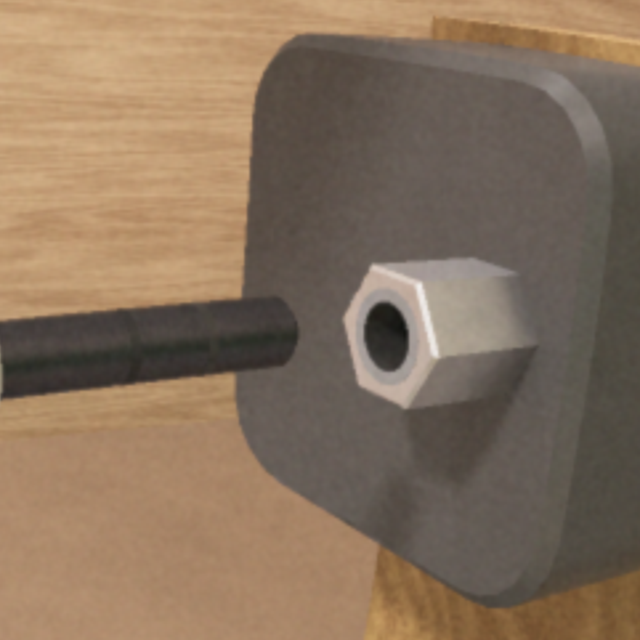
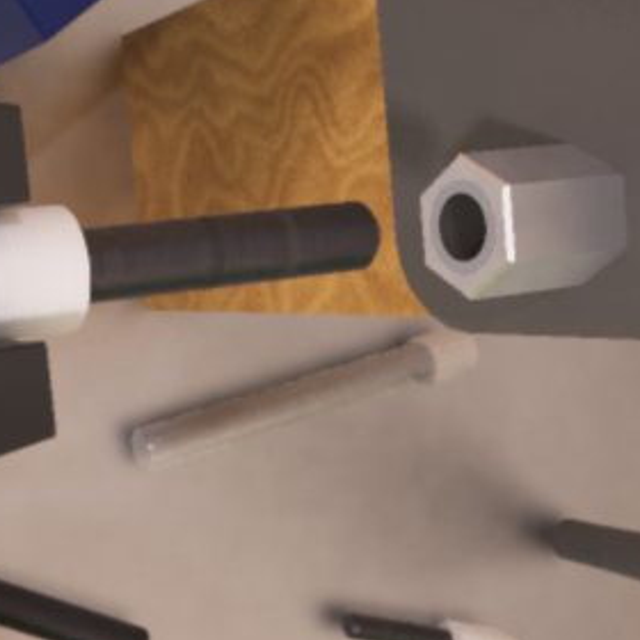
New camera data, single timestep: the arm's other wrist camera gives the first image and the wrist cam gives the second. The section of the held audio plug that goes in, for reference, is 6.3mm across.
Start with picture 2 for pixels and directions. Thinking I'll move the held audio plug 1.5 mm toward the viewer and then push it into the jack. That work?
No. That move goes the wrong way. Move the held audio plug 1.5 mm away from the viewer. Then guide it straight in.
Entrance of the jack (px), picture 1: [386, 336]
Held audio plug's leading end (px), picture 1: [283, 330]
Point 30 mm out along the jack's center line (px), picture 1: [108, 367]
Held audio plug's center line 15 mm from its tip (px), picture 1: [138, 345]
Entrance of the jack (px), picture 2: [462, 227]
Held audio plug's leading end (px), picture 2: [365, 234]
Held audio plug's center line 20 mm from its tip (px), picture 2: [169, 256]
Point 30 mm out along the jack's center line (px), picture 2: [182, 259]
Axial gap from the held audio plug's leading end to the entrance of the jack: 12.0 mm
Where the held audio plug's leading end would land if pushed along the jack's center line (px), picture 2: [472, 222]
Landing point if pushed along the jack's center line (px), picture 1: [385, 320]
